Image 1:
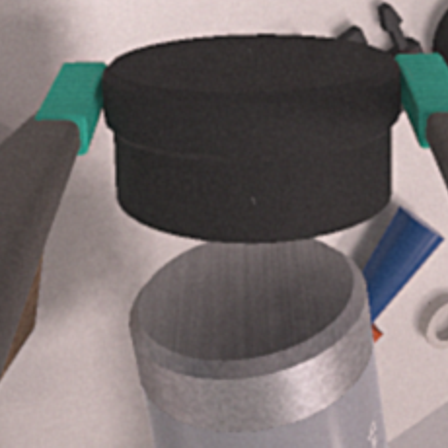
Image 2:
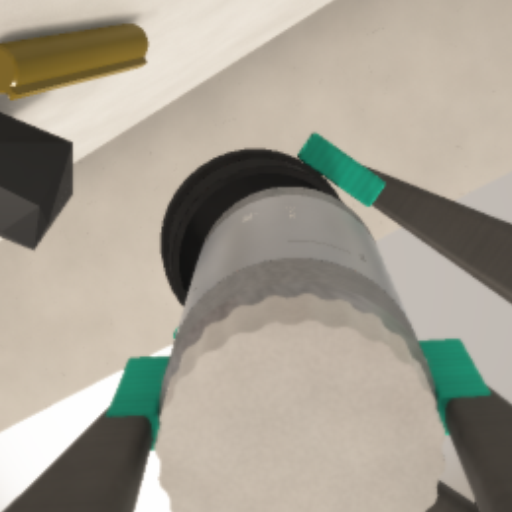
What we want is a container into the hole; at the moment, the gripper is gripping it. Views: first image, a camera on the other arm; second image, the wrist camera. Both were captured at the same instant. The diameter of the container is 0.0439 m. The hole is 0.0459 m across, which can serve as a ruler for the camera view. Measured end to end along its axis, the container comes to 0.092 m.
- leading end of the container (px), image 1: [244, 288]
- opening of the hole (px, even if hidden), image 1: [253, 188]
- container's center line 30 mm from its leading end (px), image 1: [268, 426]
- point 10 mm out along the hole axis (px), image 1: [254, 241]
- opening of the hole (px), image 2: [267, 260]
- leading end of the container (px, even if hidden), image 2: [289, 274]
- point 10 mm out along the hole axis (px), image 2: [274, 270]
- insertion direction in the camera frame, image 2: [-0.17, -0.25, 0.95]
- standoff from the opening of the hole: 18 mm
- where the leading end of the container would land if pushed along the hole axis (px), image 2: [275, 256]
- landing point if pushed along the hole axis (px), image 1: [242, 191]
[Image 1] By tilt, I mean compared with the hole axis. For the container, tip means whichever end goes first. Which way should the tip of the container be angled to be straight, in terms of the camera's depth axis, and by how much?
Away from the camera, 7°
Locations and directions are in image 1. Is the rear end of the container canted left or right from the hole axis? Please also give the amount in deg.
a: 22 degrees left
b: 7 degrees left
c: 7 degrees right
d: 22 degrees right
c
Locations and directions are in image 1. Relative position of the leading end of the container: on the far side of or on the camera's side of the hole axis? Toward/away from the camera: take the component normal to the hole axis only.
camera's side
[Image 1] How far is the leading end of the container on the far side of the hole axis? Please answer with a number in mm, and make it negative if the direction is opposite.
-1
